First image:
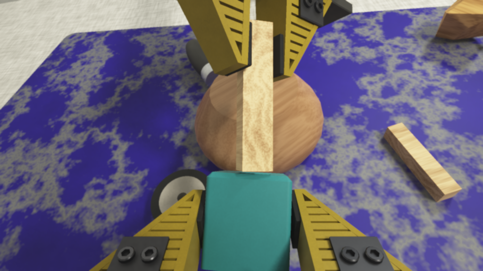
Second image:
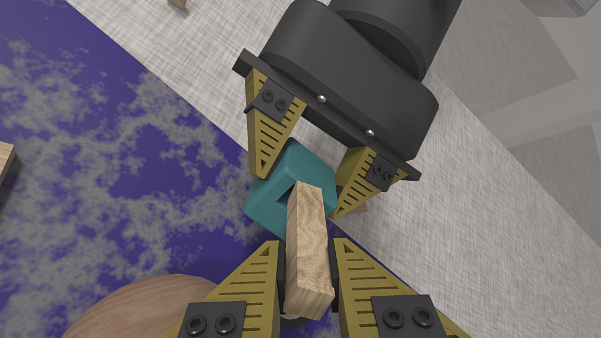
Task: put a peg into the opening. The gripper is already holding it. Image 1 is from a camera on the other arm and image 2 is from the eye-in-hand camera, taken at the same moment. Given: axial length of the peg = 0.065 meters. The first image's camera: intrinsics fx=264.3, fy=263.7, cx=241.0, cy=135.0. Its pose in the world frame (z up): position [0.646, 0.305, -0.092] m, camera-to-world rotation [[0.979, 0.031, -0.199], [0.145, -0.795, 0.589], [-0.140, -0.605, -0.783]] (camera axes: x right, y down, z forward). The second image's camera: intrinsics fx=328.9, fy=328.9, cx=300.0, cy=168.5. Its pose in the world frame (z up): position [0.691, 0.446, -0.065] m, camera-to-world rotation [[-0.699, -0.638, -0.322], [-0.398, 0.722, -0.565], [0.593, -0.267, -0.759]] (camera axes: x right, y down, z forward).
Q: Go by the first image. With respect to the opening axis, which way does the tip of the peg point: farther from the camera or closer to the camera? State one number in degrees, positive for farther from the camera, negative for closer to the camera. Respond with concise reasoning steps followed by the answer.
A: If it were straight, the peg would be seen about 89° from end-on
It's seen about 87° from end-on
Its back end leans 89 - 87 = 2° closer to the camera, so its tip points farther from the camera
=> 2
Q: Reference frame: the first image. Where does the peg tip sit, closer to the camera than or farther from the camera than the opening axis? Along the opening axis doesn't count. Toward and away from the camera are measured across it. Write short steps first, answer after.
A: The first image: tip at x=253, y=170, opening at x=254, y=173
The second image: tip at x=304, y=194, opening at x=295, y=201
Let g be the gap along the axis, d the offset away from the first image's camera, and s the offset to the right in the first image
s ≈ -0.4 mm
In the first image it looks 1.3 mm out along the axis: 1.0 g + 0.03 d = 1.3
In the second image it looks -3.6 mm out along the axis: 0.57 g + 0.69 d - 0.44 s = -3.6
Solving: g = 1.5 mm, d = -6.7 mm
=> closer
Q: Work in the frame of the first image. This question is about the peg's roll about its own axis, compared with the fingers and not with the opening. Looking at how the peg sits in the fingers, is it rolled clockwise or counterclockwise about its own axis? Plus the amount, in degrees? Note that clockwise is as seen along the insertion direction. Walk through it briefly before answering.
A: Across its tip, its midline runs from x=239, y=170 to x=267, y=170
Square in the fingers, that would run from x=241, y=170 to x=264, y=170
So it's rolled about 24° clockwise
=> clockwise, 24°
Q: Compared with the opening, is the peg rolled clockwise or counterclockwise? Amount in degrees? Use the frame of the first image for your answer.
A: counterclockwise, 19°
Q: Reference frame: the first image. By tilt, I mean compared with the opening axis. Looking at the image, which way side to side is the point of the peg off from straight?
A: Right
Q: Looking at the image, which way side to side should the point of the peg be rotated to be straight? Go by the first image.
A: Left
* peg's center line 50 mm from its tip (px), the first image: x=254, y=59
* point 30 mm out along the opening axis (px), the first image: x=257, y=109
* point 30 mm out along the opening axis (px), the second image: x=292, y=240
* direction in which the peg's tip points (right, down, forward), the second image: [-0.01, -0.49, 0.87]
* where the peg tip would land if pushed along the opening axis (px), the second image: x=304, y=193
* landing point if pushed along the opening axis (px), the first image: x=253, y=174
